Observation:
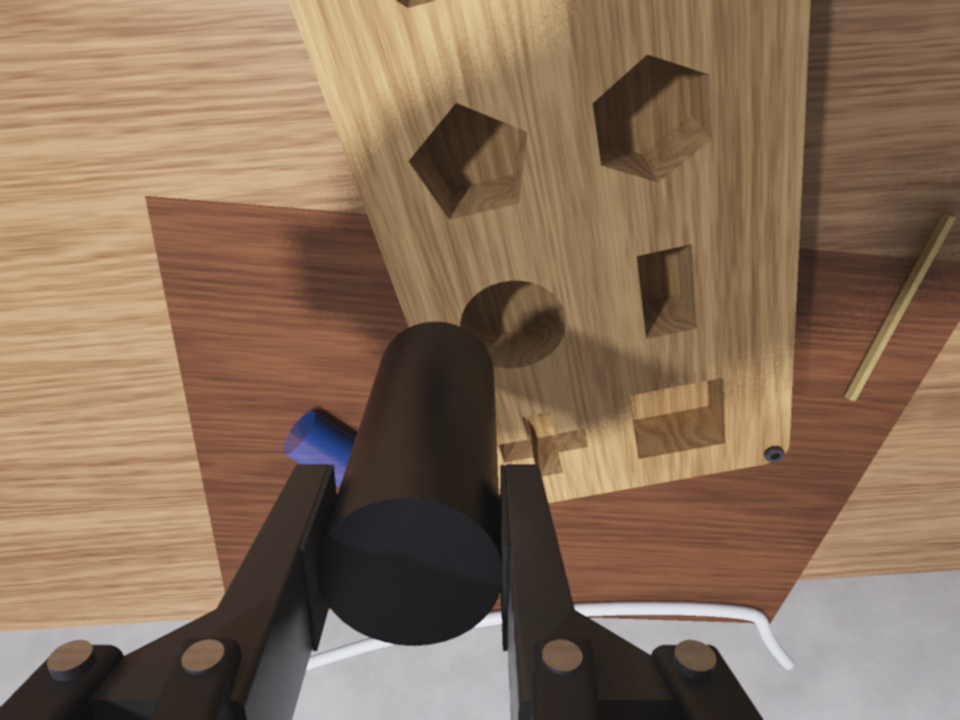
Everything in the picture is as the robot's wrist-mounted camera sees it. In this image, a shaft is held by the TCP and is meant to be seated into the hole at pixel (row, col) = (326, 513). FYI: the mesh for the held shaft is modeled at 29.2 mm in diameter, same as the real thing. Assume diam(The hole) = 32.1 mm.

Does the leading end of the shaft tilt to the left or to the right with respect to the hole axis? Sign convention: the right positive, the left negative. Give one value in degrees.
1

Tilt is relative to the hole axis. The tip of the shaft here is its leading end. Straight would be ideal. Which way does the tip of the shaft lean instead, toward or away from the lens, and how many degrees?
Away from the lens, 14°

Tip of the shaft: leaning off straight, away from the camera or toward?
Away

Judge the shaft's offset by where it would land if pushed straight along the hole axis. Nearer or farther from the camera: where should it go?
farther

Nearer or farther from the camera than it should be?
nearer
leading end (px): (436, 375)
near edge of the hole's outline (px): (512, 280)
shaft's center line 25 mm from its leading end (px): (430, 422)
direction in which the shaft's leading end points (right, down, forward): [0.00, -0.40, 0.92]
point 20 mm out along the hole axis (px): (517, 367)
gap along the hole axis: 33.6 mm
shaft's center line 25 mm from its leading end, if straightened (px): (434, 444)
